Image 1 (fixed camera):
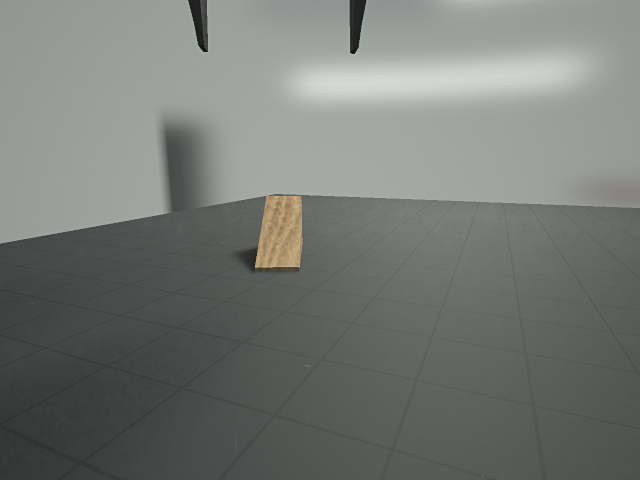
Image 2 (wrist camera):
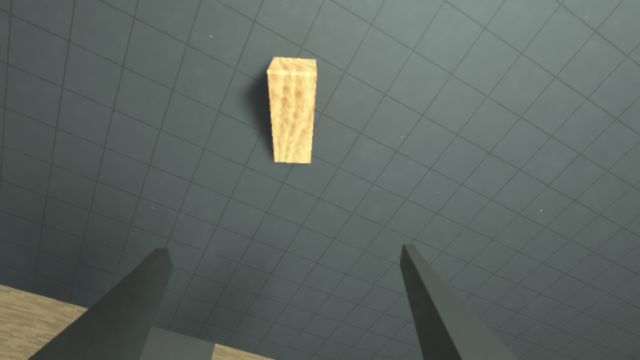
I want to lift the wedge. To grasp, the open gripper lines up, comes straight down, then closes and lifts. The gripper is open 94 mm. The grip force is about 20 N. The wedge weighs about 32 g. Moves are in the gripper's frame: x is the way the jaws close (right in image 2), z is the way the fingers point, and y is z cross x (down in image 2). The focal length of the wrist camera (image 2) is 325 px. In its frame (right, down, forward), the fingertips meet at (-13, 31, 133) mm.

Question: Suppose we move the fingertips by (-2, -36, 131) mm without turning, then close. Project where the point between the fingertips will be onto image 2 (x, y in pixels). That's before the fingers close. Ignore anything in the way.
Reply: (292, 84)

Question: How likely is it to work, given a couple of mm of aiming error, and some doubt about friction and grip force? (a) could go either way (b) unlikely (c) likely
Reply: c

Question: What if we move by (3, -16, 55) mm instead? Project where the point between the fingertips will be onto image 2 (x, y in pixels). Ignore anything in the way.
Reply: (297, 158)

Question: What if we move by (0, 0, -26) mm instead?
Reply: (282, 308)

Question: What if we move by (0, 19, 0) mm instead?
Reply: (288, 288)

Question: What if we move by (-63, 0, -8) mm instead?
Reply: (121, 272)
